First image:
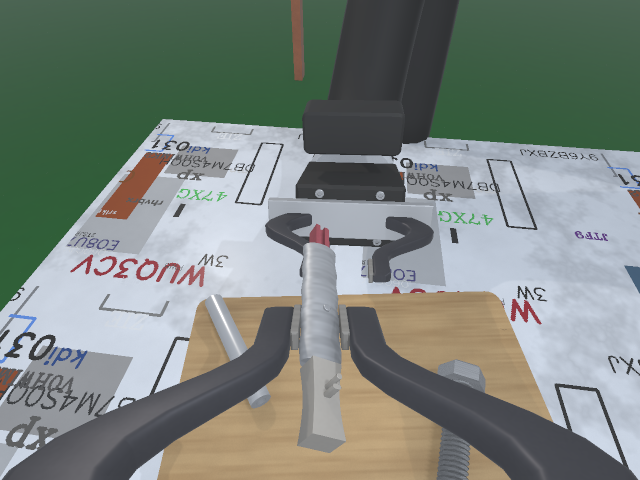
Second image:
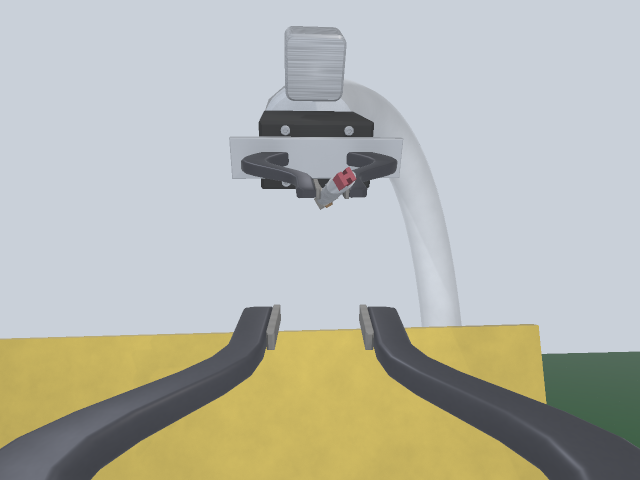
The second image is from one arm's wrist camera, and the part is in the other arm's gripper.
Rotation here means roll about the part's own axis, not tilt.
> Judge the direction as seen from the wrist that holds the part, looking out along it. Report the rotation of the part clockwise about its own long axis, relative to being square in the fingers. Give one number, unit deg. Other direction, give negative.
30
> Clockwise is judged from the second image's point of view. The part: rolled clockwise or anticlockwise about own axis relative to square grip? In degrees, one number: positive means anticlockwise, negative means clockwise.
30
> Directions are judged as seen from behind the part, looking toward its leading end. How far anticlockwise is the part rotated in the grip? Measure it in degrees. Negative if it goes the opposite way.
-30
